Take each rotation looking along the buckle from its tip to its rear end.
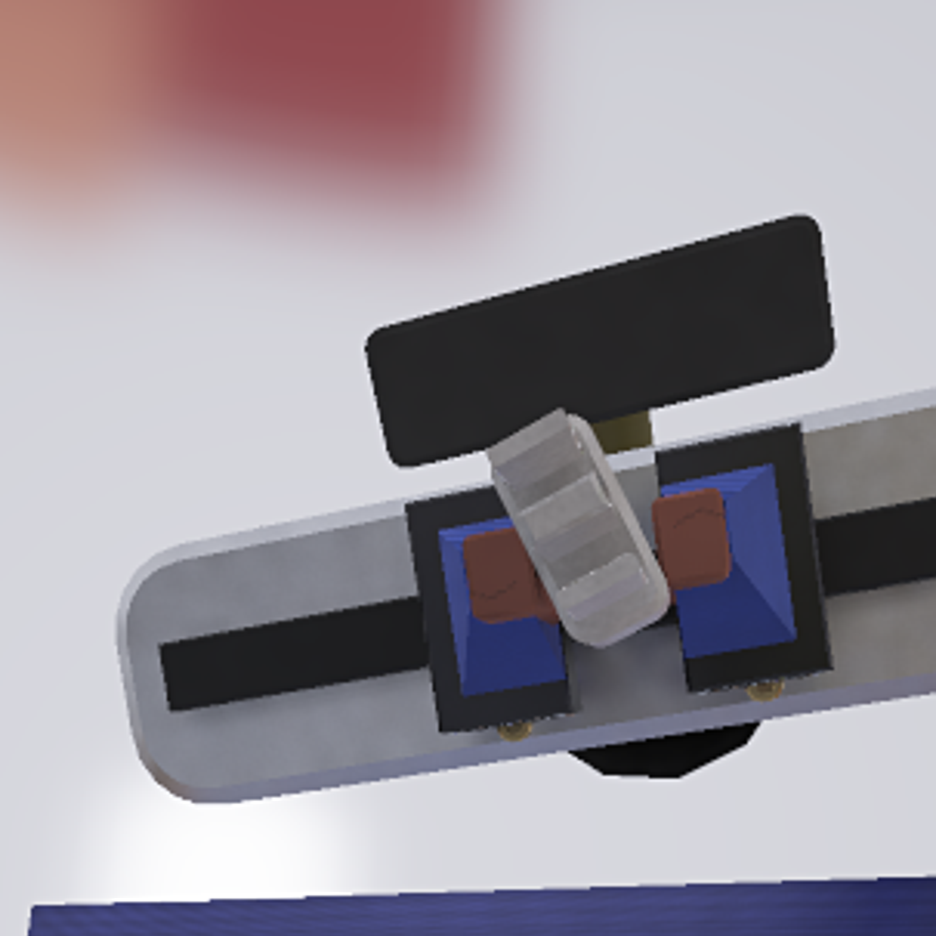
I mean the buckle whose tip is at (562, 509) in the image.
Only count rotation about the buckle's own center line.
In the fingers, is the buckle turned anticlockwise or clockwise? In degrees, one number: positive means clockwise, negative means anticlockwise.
-18
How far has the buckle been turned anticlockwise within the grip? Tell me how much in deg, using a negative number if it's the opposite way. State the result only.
18
